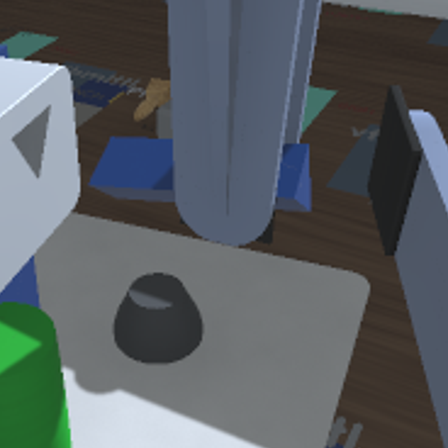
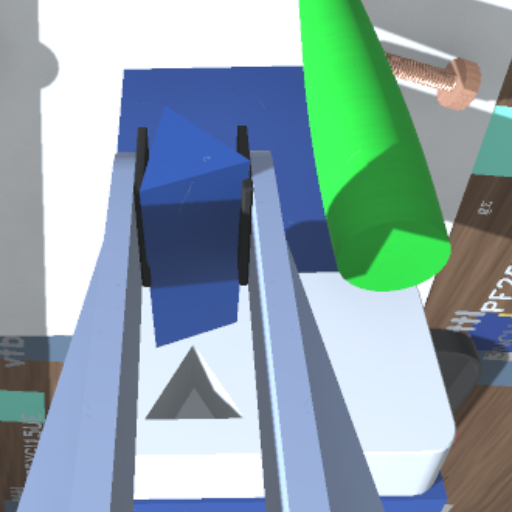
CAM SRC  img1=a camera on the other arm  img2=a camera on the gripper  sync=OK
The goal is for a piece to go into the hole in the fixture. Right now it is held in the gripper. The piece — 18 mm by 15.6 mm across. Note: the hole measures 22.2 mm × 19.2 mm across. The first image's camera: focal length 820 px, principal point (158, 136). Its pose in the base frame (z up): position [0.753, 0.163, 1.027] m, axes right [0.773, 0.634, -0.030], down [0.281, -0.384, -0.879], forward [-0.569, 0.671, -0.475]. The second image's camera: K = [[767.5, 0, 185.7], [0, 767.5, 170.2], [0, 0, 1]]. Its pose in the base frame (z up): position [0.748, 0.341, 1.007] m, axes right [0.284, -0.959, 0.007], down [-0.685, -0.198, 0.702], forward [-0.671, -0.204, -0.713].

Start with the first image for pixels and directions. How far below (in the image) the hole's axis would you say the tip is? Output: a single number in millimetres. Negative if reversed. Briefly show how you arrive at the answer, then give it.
Tip at (105, 173), hole at (34, 141)
Gap along the axis ≈ 21.2 mm
Pushed straight in, it lands at (38, 160)
Its miss has a component of 18.8 px down in the image
Scale that way ≈ 3.57 px/mm
Offset = 18.8 / 3.57 = 5.3 mm
Answer: +5.3

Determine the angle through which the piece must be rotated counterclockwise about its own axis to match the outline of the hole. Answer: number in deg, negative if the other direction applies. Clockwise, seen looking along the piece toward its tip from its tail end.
-18

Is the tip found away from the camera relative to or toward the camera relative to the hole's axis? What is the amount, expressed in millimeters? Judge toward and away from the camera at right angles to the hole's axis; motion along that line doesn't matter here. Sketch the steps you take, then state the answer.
The first image: tip at (105, 173), hole at (34, 141)
The second image: tip at (188, 313), hole at (193, 392)
Let g be the gap along the axis, d the offset away from the first image's camera, and s the offset downward in the first image
s ≈ 5.3 mm
In the first image it looks 20.6 mm out along the axis: 0.88 g + 0.47 d - 0.01 s = 20.6
In the second image it looks -0.7 mm across the axis (right is positive): -0.83 d + 0.55 s = -0.7
Solving: g = 21.1 mm, d = 4.4 mm
Answer: Away, 4.4 mm

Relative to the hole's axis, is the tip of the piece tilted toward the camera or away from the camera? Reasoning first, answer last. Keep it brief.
If it were straight, the piece would be seen about 67° from end-on
It's seen about 63° from end-on
Its tail end leans 67 - 63 = 4° toward the camera, so its tip points away from the camera
Answer: Away

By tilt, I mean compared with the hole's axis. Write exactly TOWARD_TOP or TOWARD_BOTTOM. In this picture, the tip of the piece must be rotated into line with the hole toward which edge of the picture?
TOWARD_TOP

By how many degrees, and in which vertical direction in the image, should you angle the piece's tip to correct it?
6° up
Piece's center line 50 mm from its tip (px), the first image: (283, 183)
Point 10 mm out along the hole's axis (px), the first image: (66, 146)
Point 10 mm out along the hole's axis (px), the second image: (193, 369)
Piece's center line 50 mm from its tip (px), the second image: (185, 171)
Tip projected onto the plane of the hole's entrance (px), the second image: (190, 366)
